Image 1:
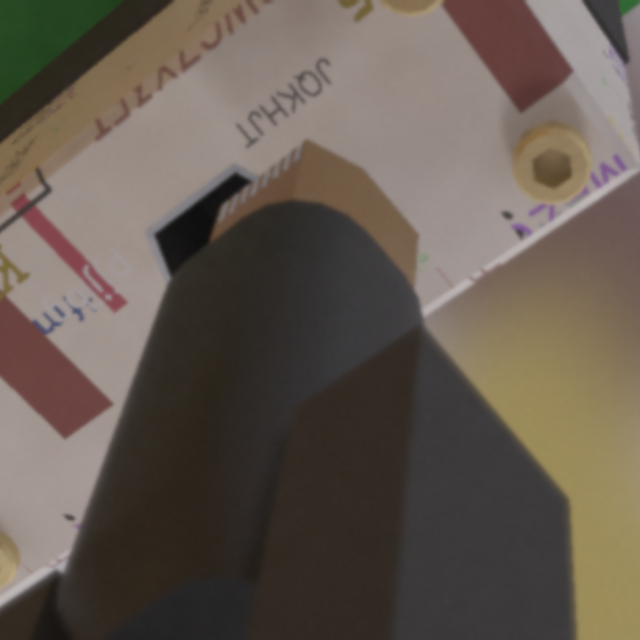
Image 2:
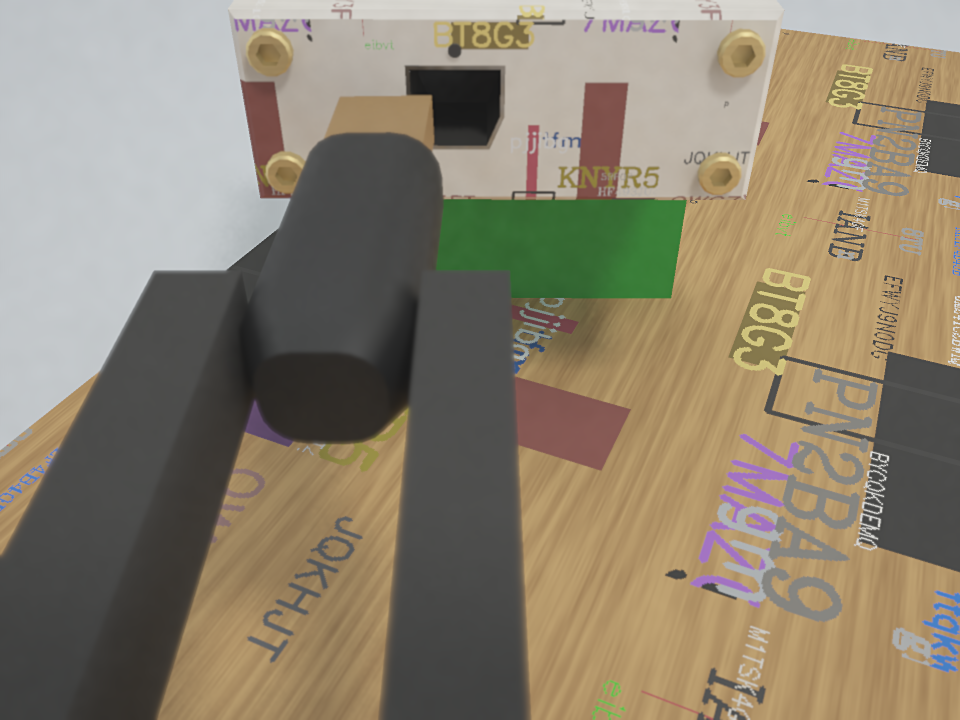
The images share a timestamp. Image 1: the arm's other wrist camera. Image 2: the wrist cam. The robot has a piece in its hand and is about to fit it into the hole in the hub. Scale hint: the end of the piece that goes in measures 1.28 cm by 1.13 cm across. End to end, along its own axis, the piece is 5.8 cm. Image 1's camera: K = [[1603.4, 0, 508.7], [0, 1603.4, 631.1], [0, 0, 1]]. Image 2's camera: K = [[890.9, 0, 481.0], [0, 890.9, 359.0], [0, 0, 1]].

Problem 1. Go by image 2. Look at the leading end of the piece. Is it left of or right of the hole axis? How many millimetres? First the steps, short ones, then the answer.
Tip at [389, 133], hole at [455, 108]
Gap along the axis ≈ 7.5 mm
Pushed straight in, it lands at [393, 112]
Its miss has a component of 61.1 px left
Scale that way ≈ 6.69 px/mm
Offset = 61.1 / 6.69 = 9.1 mm
Answer: left, 9.1 mm
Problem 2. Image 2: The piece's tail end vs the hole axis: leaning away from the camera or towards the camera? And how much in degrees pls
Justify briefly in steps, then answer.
If it were straight, the piece would be seen about 25° from end-on
It's seen about 25° from end-on
Its tail end leans 25 - 25 = 0°
Answer: 0°
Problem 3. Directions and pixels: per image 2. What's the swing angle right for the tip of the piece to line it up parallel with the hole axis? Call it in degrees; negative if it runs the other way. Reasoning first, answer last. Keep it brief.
Tip at [389, 133]
50 mm back along its center line: [335, 345]
If it were straight, that would be at [345, 343]
The difference has a component of 9.4 px left
At about 10.12 px/mm, that's 9.4 / 10.12 = 0.9 mm
Its tail end leans asin(0.9 / 50) = 1° that way, so its tip points right
Answer: -1
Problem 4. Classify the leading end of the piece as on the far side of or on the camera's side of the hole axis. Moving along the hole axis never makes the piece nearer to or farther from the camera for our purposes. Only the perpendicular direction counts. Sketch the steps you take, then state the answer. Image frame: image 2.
Image 2: tip at [389, 133], hole at [455, 108]
Image 1: tip at [312, 226], hole at [241, 256]
Let g be the gap along the axis, d the offset away from image 2's camera, and s the offset to the right in image 2
s ≈ -9.1 mm
In image 2 it looks 4.2 mm out along the axis: 0.39 g + 0.92 d + 0.08 s = 4.2
In image 1 it looks -4.0 mm out along the axis: 0.44 g - 0.61 d + 0.65 s = -4.0
Solving: g = 7.4 mm, d = 2.2 mm
Answer: far side
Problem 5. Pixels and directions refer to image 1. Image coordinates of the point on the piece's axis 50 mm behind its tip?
[238, 588]
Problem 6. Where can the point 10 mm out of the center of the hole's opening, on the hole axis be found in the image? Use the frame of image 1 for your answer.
[225, 309]
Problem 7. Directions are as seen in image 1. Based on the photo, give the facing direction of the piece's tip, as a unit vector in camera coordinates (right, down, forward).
[-0.02, -0.60, 0.80]
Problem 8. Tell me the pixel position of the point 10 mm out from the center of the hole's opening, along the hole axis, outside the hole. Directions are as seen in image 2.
[453, 136]
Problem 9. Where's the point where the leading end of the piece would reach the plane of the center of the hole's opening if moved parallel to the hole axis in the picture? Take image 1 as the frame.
[320, 189]
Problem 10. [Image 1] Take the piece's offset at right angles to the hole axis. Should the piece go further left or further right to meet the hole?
left
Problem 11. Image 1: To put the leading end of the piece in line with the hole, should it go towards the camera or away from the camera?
away
